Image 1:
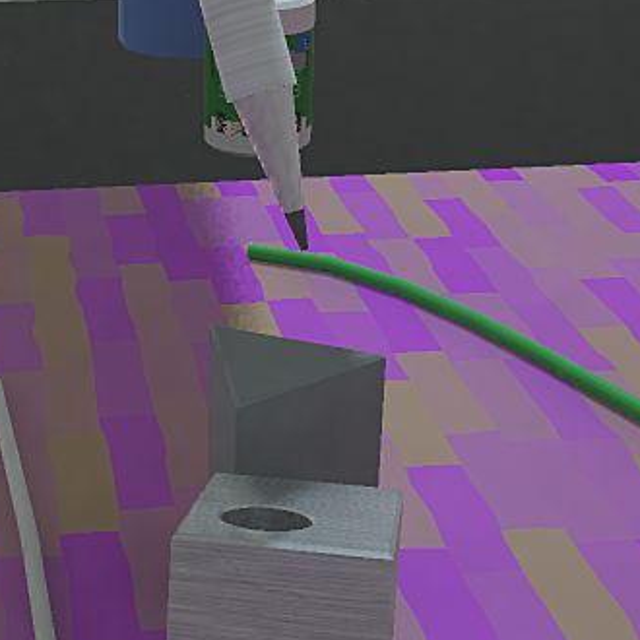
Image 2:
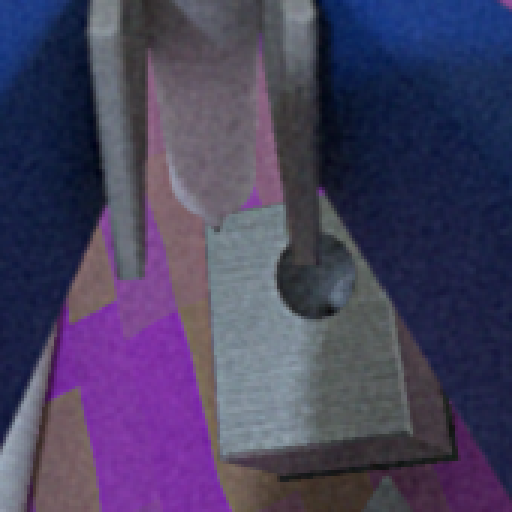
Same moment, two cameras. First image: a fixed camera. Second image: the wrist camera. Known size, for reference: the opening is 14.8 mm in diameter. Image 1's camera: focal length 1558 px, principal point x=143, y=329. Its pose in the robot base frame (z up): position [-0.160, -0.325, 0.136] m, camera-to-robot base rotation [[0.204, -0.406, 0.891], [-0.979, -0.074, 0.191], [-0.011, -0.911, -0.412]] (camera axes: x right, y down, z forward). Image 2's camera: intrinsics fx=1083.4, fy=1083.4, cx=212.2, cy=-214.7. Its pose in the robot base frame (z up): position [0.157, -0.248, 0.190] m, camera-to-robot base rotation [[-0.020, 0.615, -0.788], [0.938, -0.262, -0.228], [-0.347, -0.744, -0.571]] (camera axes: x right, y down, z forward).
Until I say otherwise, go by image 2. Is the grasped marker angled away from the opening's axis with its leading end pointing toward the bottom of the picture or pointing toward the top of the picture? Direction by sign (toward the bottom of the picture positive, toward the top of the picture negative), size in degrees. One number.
+1
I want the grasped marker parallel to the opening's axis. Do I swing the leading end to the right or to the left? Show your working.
Leading end at x=216, y=227
50 mm back along its center line: x=208, y=104
If it were straight, that would be at x=70, y=123
The difference has a component of 128.8 px to the right
At about 8.07 px/mm, that's 128.8 / 8.07 = 16.0 mm
Its tail end leans asin(16.0 / 50) = 19° that way, so its leading end points to the left
Final answer: Right
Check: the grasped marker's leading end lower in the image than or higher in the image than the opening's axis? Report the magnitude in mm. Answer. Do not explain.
Lower, 1.7 mm
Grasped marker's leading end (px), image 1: x=304, y=249
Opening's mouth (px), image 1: x=266, y=517
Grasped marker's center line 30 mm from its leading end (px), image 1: x=254, y=64
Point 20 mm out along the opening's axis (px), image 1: x=273, y=395
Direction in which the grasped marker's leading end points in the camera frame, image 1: [0.27, 0.96, 0.09]
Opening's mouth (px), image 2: x=314, y=273
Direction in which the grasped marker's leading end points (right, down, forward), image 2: [0.02, 0.60, 0.80]
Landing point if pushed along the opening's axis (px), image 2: x=297, y=285
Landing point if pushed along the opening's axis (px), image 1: x=288, y=517
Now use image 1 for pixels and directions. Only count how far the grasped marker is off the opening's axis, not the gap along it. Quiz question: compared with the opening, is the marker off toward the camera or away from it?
Away from it
